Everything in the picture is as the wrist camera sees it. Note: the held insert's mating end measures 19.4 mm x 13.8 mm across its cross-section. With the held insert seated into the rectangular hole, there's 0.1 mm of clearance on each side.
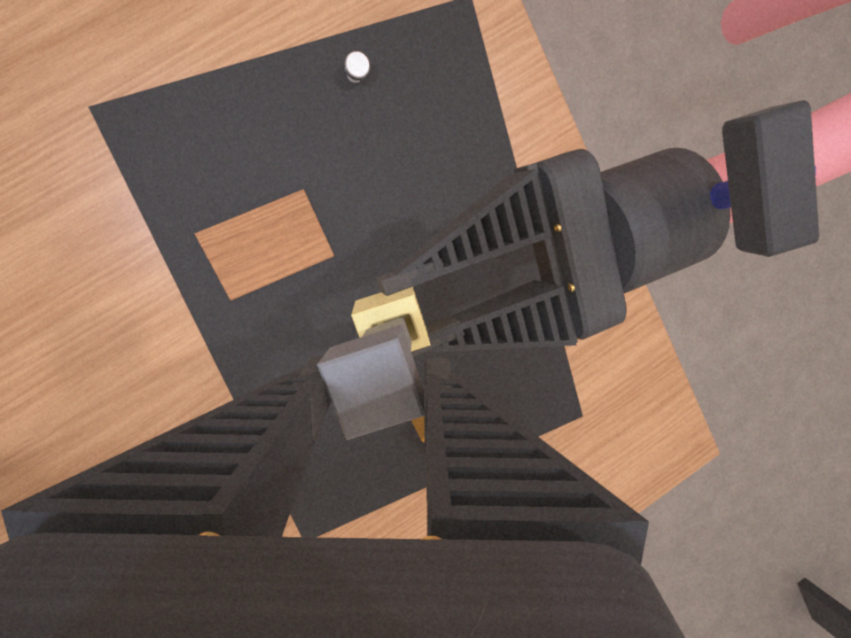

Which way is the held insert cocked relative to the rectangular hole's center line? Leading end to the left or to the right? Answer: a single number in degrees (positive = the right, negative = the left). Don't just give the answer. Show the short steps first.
Leading end at x=388, y=336
50 mm back along its center line: x=379, y=367
If it were straight, that would be at x=388, y=376
The difference has a component of 9.5 px to the left
At about 2.68 px/mm, that's 9.5 / 2.68 = 3.5 mm
Its rear end leans asin(3.5 / 50) = 4° that way, so its leading end points to the right
=> 4
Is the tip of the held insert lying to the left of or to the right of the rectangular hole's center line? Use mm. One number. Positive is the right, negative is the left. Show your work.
Leading end at x=388, y=336, rectangular hole at x=394, y=332
Gap along the axis ≈ 1.5 mm
Pushed straight in, it lands at x=388, y=335
Its miss has a component of 6.1 px to the left
Scale that way ≈ 2.09 px/mm
Offset = 6.1 / 2.09 = 2.9 mm
=> -2.9
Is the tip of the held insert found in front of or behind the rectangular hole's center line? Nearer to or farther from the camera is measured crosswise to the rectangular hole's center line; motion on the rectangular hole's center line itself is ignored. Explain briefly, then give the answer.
Leading end at x=388, y=336, rectangular hole at x=394, y=332
Gap along the axis ≈ 1.5 mm
Pushed straight in, it lands at x=388, y=335
Its miss has a component of 2.5 px away from the viewer
Scale that way ≈ 1.98 px/mm
Offset = 2.5 / 1.98 = 1.3 mm
=> Behind
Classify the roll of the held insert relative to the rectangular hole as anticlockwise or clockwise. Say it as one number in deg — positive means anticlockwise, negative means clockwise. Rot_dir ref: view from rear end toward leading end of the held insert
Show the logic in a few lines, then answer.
Across its leading end, its midline runs from x=371, y=342 to x=405, y=330
Matched to the rectangular hole, that would run from x=371, y=341 to x=406, y=331
So it's rolled about 1° anticlockwise
=> 1
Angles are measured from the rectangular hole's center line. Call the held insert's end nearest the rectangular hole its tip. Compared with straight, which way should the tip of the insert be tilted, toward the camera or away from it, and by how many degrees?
Toward the camera, 4°
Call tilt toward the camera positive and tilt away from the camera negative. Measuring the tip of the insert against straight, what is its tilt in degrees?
-4°
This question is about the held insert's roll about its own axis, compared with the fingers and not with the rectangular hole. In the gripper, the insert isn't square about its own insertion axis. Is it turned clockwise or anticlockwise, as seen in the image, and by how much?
anticlockwise, 20°
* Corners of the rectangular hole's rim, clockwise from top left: x=370, y=325, x=409, y=313, x=418, y=339, x=380, y=352
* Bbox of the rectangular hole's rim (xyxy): [370, 313, 418, 352]
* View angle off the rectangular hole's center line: 17 degrees
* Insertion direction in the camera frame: [-0.07, -0.27, 0.96]
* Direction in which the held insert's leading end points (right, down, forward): [0.00, -0.19, 0.98]
